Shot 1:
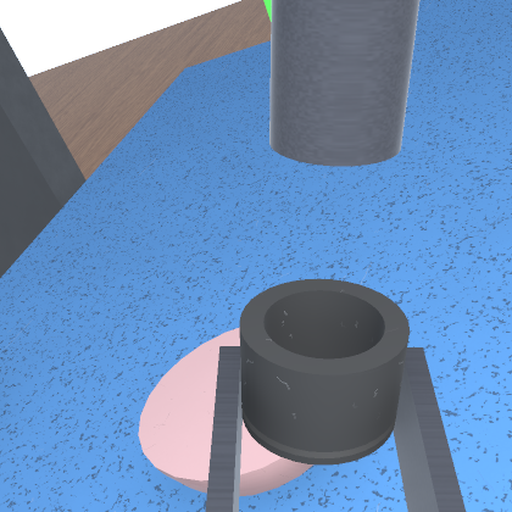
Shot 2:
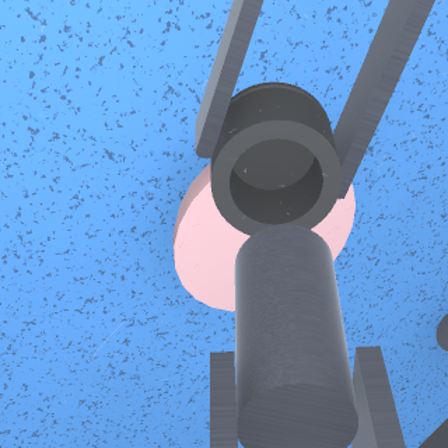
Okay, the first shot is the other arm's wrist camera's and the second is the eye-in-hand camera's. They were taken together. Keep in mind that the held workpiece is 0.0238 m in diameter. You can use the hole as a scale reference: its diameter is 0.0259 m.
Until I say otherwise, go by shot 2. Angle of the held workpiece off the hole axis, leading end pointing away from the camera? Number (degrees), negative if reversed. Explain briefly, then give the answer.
If it were straight, the held workpiece would be seen about 35° from end-on
It's seen about 36° from end-on
Its back end leans 36 - 35 = 1° further from the camera, so its leading end points nearer to the camera
So: -1
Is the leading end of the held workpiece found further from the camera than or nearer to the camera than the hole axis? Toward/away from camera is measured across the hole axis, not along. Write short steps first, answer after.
Shot 2: leading end at [283, 266], hole at [276, 183]
Shot 1: leading end at [334, 143], hole at [324, 322]
Let g be the gap along the axis, d the offset away from shot 2's camera, and s the offset to the right in shot 2
s ≈ -0.6 mm
In shot 2 it looks 19.5 mm out along the axis: 0.48 g + 0.88 d = 19.5
In shot 1 it looks 32.5 mm out along the axis: 0.83 g + 0.47 d - 0.3 s = 32.5
Solving: g = 38.2 mm, d = 1.3 mm
So: further
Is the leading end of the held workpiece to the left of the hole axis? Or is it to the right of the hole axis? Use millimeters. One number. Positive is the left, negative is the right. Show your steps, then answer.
Leading end at [283, 266], hole at [276, 183]
Gap along the axis ≈ 38.3 mm
Pushed straight in, it lands at [274, 187]
Its miss has a component of 2.1 px to the left
Scale that way ≈ 3.63 px/mm
Offset = 2.1 / 3.63 = 0.6 mm
So: 0.6
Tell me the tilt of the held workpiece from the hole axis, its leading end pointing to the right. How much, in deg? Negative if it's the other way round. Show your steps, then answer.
Leading end at [283, 266]
50 mm back along its center line: [296, 416]
If it were straight, that would be at [300, 412]
The difference has a component of 4.9 px to the left
At about 5.1 px/mm, that's 4.9 / 5.1 = 1.0 mm
Its back end leans asin(1.0 / 50) = 1° that way, so its leading end points to the right
So: 1
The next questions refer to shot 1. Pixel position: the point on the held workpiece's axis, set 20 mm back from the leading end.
[343, 22]
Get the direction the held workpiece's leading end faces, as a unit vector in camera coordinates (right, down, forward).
[-0.01, 0.81, 0.58]
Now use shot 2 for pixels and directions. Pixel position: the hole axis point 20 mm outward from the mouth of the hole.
[280, 221]
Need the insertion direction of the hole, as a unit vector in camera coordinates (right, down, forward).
[-0.02, -0.69, 0.72]
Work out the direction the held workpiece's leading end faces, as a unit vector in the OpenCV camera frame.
[0.00, -0.71, 0.71]
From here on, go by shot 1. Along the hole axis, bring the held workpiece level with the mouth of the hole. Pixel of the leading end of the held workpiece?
[323, 318]
